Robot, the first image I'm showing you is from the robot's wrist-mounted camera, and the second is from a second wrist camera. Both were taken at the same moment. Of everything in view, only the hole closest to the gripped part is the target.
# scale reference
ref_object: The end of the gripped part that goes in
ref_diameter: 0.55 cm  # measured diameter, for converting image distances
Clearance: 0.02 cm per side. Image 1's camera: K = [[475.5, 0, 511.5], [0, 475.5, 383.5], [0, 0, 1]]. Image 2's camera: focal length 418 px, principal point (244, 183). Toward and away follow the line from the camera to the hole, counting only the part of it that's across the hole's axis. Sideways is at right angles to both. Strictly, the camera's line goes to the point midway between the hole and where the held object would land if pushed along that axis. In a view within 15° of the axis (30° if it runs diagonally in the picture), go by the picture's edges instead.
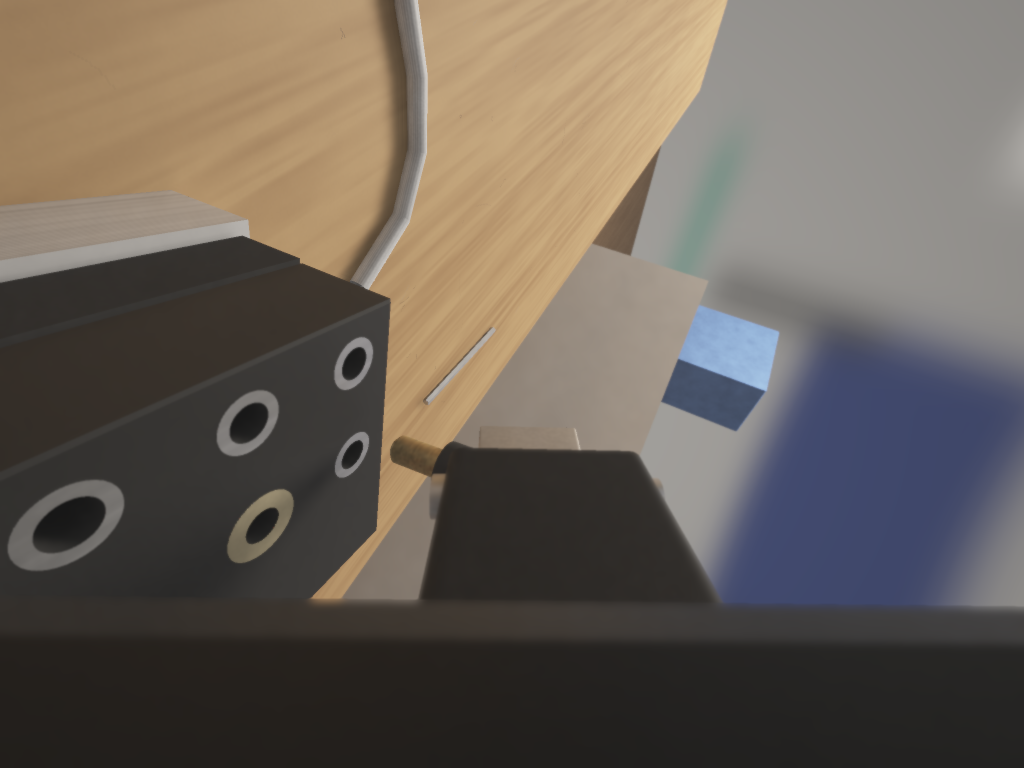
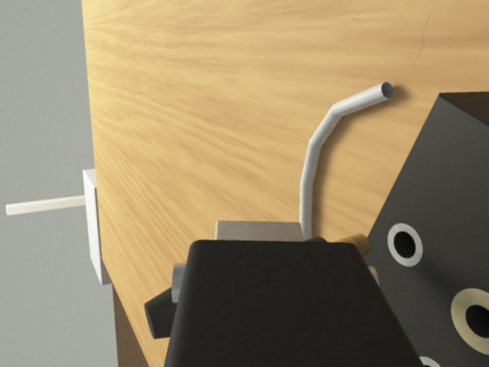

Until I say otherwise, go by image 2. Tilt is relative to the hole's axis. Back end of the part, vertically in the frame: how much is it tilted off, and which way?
5°, down

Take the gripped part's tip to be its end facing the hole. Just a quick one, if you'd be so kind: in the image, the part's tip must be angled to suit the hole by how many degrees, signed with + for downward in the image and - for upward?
+5°

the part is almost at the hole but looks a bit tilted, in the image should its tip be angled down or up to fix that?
its tip should be angled down.

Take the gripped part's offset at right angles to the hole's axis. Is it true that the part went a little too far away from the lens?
Yes

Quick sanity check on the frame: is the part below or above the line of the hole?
Above

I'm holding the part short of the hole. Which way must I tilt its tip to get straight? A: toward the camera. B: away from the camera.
B
